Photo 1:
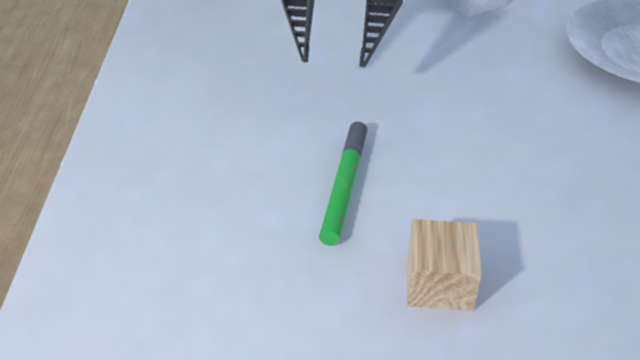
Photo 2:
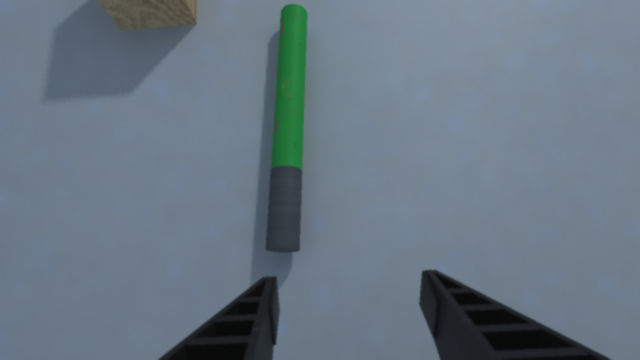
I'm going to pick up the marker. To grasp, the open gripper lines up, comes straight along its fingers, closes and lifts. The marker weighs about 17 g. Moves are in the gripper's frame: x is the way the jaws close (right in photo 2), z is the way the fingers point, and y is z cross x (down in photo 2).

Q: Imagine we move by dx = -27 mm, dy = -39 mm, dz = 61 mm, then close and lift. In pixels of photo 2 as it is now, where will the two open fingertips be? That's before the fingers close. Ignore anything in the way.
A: (219, 132) and (325, 128)

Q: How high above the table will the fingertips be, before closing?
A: 39 mm

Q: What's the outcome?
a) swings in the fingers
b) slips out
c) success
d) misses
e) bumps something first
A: d

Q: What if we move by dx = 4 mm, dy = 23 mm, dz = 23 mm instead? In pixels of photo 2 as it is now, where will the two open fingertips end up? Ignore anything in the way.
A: (296, 303) and (410, 298)

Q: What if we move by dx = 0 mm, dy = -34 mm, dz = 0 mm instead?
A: (270, 198) and (428, 192)
